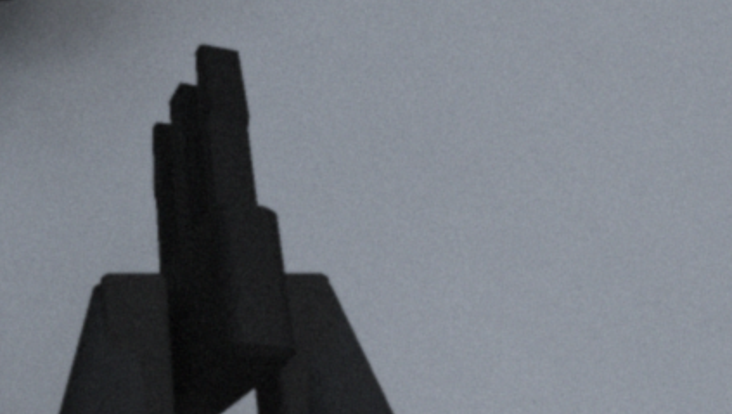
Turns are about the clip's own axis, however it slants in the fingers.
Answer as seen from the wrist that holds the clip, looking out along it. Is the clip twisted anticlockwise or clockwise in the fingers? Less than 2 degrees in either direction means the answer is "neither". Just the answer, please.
Clockwise

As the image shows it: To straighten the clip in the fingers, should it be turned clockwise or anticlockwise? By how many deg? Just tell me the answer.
15 degrees anticlockwise

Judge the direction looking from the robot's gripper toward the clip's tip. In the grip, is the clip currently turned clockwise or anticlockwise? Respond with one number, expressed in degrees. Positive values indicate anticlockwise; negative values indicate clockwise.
-15
